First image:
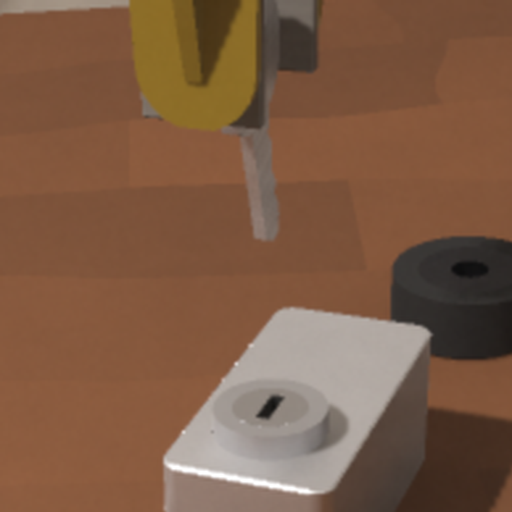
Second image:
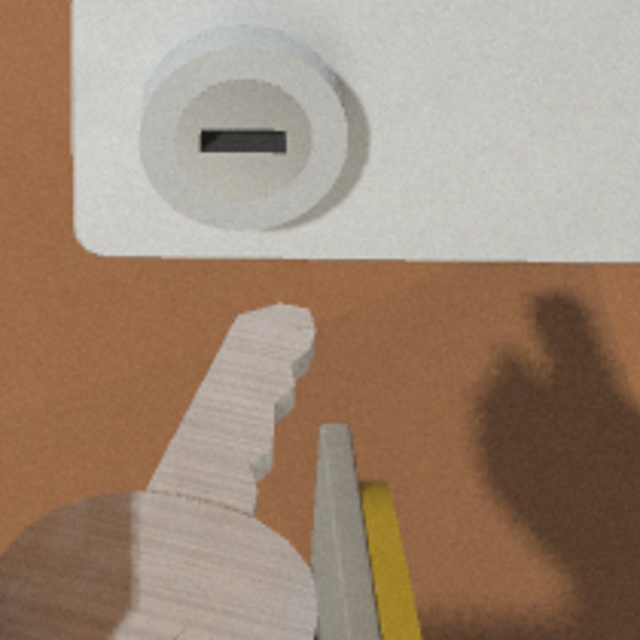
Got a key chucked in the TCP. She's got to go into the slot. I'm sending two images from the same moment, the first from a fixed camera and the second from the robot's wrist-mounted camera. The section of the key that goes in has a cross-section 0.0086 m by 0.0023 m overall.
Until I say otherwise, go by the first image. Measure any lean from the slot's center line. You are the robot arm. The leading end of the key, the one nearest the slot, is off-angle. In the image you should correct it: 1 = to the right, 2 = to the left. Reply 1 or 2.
2
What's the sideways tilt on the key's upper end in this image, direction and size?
Left, 5°
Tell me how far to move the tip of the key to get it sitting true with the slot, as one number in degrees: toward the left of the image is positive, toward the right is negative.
5°
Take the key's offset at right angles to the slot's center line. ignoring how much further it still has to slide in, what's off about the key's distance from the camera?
it's too far
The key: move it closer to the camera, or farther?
Closer
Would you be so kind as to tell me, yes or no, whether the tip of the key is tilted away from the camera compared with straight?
Yes
